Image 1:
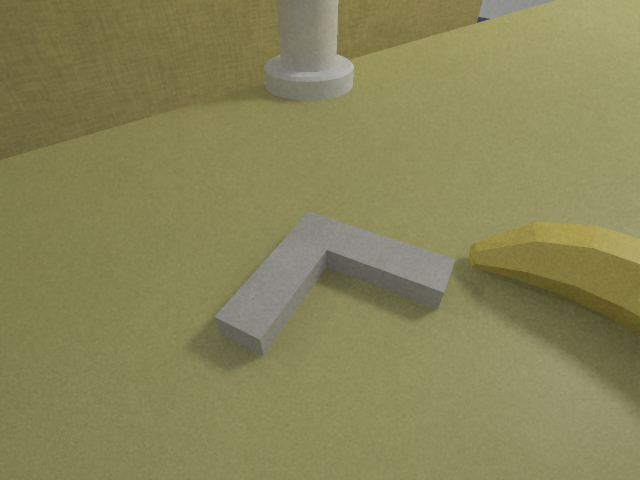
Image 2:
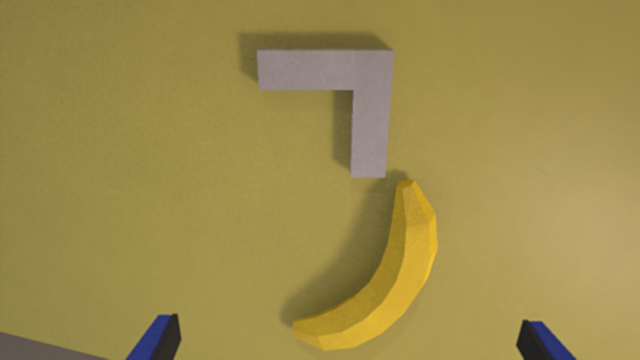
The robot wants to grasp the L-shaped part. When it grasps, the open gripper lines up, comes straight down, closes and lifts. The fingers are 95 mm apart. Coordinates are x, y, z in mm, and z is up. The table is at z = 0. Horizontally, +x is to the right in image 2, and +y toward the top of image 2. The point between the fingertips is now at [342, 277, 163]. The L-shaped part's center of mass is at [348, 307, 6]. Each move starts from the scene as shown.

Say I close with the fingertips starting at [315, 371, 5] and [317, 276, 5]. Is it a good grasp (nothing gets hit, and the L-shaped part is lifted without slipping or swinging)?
Yes.

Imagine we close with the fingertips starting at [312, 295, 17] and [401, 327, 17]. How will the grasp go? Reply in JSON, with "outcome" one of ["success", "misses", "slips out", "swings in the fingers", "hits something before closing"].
{"outcome": "misses"}

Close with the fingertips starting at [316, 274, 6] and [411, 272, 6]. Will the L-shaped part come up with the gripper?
Yes.

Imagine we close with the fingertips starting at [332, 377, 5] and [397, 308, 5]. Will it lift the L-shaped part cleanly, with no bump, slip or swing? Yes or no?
No

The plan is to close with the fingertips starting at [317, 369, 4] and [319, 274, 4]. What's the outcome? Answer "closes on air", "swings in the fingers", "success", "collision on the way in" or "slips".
success

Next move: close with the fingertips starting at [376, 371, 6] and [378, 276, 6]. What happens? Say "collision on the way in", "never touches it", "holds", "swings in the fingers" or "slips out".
collision on the way in
